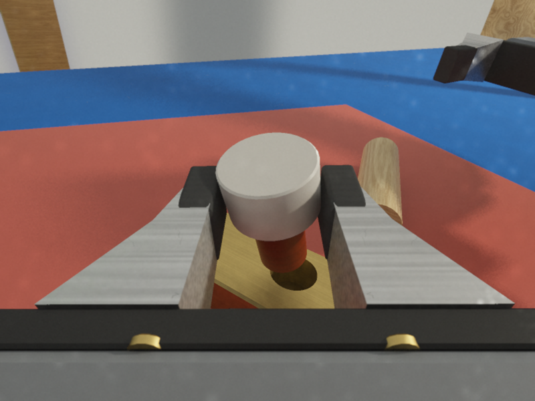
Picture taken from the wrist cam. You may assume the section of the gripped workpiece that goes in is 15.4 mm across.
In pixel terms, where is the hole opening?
(293,271)

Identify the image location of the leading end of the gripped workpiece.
(283,254)

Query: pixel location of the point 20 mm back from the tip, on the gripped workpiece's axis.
(276,213)

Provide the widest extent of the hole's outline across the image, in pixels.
48

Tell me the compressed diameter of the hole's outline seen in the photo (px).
34

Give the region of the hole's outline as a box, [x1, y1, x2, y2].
[270, 255, 317, 290]

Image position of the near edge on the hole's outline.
(291,290)

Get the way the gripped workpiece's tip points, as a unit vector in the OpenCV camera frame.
[0.14, 0.70, 0.69]

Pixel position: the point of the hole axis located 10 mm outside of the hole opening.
(297,250)

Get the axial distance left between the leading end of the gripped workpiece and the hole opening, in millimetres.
9.6

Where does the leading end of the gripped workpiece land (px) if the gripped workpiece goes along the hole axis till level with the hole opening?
(280,275)

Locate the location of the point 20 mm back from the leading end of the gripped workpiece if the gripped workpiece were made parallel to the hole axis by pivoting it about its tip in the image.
(291,204)

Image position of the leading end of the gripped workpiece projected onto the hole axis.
(297,251)

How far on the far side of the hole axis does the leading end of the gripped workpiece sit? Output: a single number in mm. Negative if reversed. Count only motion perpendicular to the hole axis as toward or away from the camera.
-2.6

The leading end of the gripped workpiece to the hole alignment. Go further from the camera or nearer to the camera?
further

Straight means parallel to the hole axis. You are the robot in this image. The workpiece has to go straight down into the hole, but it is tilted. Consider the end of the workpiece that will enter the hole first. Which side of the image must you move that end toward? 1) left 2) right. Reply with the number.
1

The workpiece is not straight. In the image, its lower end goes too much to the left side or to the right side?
right

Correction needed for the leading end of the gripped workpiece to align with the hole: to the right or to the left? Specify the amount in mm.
4.3 mm right

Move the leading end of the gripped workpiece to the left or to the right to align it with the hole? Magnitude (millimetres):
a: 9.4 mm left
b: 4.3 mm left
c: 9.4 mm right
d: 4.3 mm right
d

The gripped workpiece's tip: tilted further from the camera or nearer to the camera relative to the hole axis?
further

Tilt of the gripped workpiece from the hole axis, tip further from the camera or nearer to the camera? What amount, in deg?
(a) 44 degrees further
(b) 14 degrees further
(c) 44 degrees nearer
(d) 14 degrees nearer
b
